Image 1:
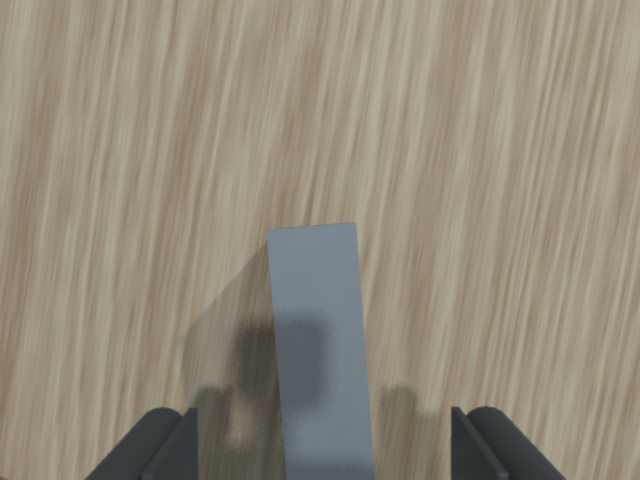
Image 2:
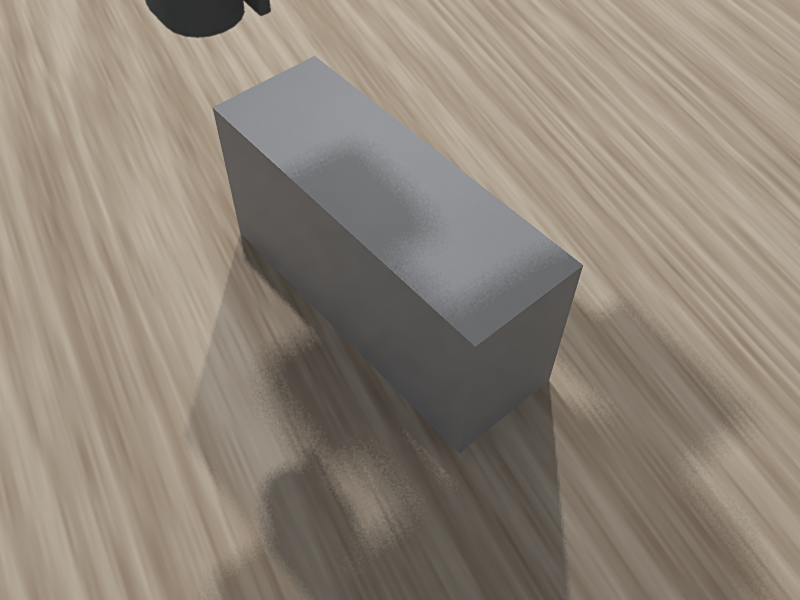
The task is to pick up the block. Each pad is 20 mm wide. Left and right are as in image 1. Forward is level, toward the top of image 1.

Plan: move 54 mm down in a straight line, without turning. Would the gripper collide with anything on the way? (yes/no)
no
